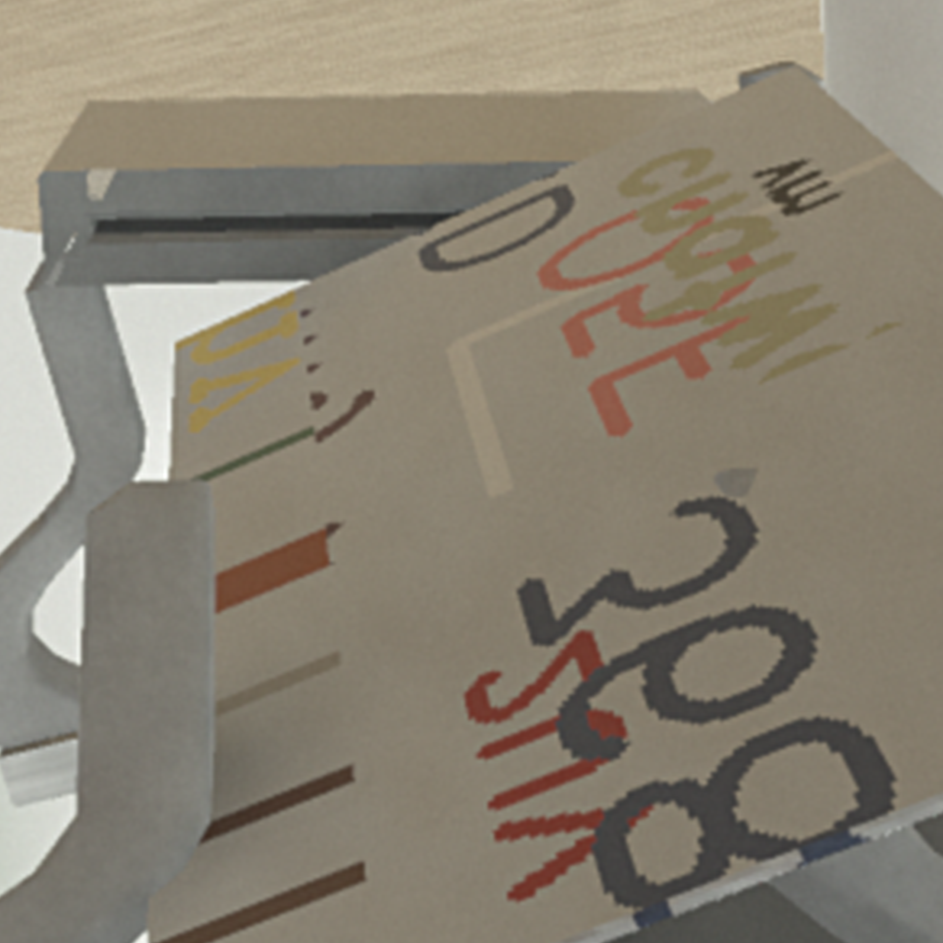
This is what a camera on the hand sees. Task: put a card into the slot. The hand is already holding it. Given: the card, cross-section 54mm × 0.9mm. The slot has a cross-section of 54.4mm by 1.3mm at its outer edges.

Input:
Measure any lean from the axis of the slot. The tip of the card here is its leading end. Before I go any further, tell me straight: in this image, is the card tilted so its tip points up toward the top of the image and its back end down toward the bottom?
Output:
Yes

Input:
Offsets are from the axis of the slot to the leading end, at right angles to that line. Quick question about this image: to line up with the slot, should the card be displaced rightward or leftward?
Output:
It should be displaced leftward.

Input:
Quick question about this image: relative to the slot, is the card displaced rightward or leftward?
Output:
It's displaced rightward.

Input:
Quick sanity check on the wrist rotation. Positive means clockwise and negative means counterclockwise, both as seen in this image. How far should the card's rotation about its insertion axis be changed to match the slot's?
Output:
24°

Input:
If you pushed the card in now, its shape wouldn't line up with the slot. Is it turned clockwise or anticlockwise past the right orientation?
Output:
It's turned anticlockwise past it.

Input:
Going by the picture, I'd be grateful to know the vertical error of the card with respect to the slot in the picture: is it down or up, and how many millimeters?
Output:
Up, 2.7 mm

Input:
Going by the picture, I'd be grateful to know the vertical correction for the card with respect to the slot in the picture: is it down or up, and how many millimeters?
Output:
Down, 2.7 mm

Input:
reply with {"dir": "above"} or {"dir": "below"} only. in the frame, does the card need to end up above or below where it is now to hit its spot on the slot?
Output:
{"dir": "below"}

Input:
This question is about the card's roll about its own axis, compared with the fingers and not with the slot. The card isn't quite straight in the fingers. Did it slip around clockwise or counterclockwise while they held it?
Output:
It slipped around counterclockwise, 23 degrees.

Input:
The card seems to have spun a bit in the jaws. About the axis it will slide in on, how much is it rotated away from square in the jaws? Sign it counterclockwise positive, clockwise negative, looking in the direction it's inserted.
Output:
23°

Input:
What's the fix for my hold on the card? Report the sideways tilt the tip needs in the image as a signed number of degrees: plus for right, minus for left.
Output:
2°
